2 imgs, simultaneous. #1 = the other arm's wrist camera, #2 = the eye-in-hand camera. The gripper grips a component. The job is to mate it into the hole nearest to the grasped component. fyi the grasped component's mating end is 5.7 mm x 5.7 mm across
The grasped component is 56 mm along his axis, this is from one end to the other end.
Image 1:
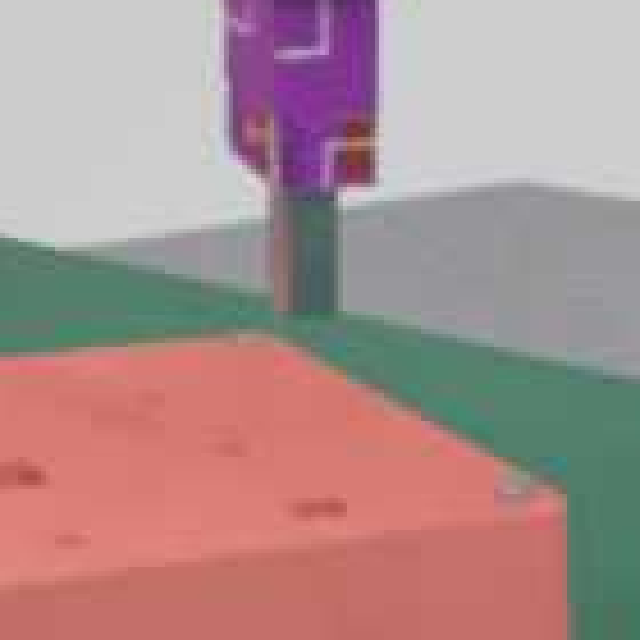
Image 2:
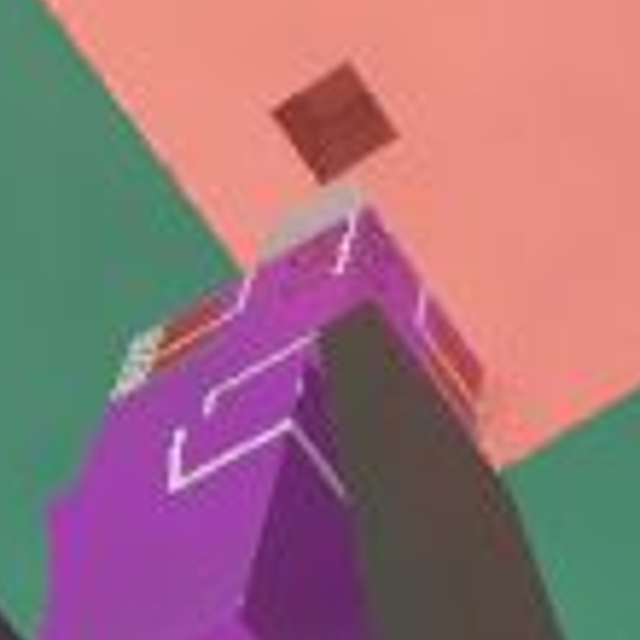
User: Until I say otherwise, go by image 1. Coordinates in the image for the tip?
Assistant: [303, 310]
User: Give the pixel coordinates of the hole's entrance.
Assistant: [316, 508]
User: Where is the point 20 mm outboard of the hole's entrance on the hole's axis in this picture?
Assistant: [304, 330]
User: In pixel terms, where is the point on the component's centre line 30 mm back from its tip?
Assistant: [300, 22]
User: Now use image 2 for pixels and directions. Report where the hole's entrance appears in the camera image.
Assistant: [334, 124]
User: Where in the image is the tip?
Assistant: [340, 234]
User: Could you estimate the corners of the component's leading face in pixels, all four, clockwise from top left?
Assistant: [272, 219], [353, 171], [408, 249], [327, 295]
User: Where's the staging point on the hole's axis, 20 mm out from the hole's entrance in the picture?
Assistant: [339, 222]
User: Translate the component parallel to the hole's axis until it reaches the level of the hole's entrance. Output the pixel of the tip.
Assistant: [334, 124]
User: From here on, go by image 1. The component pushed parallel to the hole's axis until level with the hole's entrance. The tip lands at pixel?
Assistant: [317, 508]
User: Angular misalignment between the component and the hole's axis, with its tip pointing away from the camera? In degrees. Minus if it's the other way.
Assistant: 8
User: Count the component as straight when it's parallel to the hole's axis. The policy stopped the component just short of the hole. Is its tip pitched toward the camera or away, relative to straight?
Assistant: Its tip is pitched away from the camera.
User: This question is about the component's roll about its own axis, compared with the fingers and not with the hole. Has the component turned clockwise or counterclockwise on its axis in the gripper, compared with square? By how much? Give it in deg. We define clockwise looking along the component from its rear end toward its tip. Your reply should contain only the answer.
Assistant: 0 deg
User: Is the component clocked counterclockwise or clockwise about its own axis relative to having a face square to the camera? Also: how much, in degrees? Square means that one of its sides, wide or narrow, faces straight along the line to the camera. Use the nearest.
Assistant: Hard to tell from this view: probably between 14 deg counterclockwise and 54 deg counterclockwise. I'd look again from closer, or from another side.
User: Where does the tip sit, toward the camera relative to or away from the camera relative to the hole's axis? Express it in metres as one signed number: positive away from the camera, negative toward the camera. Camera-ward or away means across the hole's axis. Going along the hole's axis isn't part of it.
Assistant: 0.000
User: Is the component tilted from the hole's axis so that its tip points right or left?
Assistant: Left
